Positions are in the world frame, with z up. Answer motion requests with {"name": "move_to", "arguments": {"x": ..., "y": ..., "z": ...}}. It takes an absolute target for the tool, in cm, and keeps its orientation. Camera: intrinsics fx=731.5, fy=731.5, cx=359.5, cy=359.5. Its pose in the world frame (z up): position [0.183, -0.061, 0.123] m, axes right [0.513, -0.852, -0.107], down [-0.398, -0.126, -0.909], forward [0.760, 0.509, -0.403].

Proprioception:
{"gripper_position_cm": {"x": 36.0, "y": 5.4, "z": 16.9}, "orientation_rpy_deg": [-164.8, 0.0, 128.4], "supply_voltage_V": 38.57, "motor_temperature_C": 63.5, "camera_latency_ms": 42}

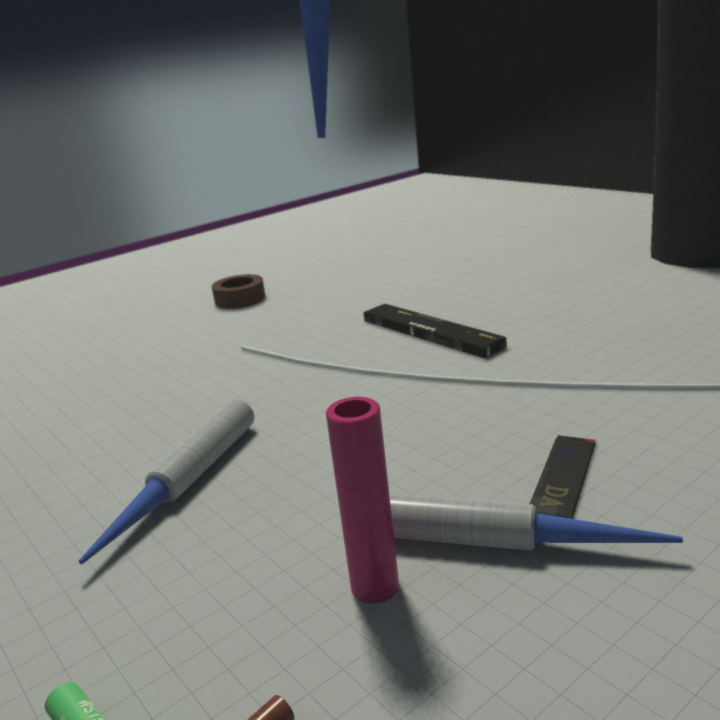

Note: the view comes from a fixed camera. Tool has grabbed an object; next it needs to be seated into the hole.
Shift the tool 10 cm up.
{"name": "move_to", "arguments": {"x": 36.0, "y": 5.4, "z": 26.9}}
